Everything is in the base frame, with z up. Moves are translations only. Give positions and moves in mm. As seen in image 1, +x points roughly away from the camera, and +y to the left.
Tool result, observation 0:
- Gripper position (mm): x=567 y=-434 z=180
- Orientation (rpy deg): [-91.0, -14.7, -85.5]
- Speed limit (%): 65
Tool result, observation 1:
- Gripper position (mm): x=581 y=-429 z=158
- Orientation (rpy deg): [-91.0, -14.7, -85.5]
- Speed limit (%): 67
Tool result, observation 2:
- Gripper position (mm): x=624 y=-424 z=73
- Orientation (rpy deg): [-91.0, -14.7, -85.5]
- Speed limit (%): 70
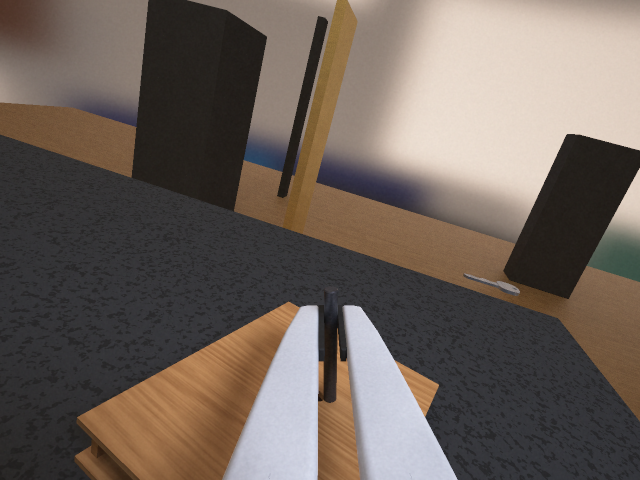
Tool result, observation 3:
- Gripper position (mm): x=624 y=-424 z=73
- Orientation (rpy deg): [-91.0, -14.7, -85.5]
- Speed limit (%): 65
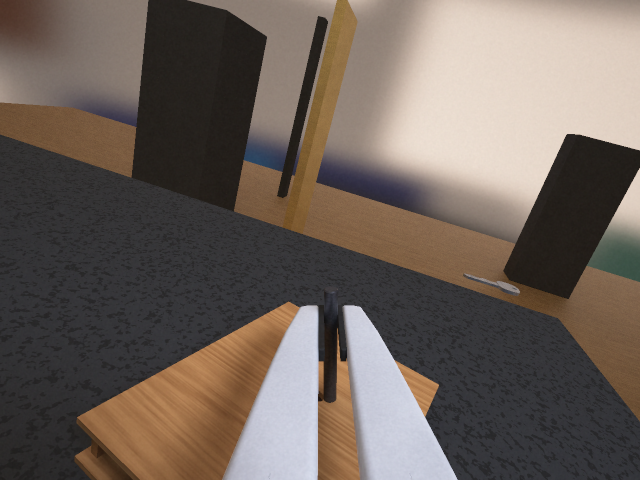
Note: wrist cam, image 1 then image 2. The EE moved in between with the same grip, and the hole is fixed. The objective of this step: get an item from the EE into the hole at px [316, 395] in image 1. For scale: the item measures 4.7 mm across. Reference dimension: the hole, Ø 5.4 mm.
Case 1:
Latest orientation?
[-91.0, -14.7, -85.5]
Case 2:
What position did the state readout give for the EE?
x=624 y=-424 z=73
